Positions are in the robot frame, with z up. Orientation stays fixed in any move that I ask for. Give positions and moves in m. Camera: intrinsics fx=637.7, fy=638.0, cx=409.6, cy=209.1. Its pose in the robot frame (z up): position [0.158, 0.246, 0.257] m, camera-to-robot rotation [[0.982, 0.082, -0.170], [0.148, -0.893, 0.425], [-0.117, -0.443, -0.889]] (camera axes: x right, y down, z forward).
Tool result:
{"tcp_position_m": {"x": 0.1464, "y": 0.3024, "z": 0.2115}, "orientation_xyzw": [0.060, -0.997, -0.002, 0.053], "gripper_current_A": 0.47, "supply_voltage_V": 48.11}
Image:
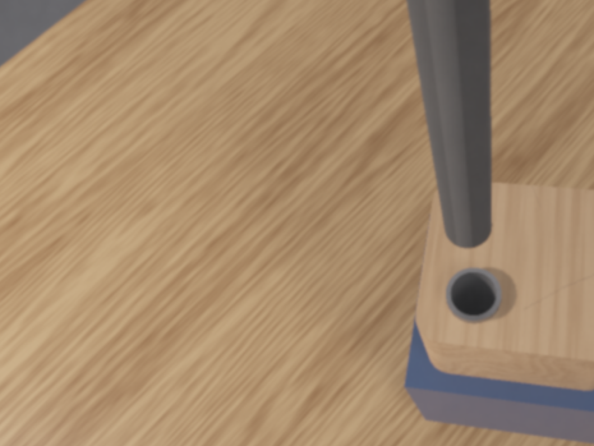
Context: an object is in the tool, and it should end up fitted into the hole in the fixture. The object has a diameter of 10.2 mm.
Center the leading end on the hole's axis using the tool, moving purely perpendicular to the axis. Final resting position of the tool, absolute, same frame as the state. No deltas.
{"x": 0.1472, "y": 0.2977, "z": 0.2115}
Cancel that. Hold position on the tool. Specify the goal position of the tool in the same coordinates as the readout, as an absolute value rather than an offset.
{"x": 0.1464, "y": 0.3024, "z": 0.2115}
